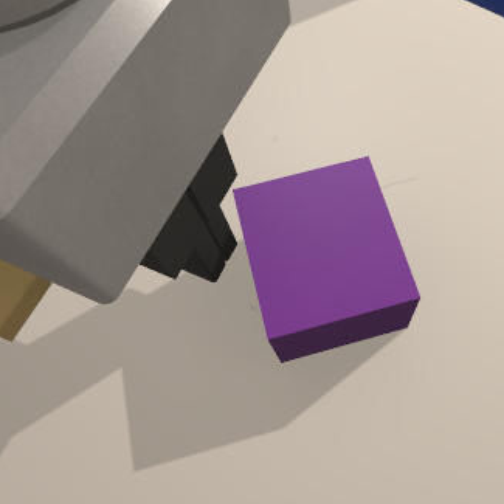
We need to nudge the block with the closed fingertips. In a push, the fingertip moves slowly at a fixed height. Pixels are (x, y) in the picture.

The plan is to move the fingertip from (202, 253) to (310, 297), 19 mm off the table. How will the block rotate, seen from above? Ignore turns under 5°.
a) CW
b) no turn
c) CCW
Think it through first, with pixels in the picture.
In the picture, it goes mostly right.
The center of mass is at (323, 261).
The push's line passes below the center of mass.
Pushing right, below the center of mass, turns it counterclockwise.
Answer: c
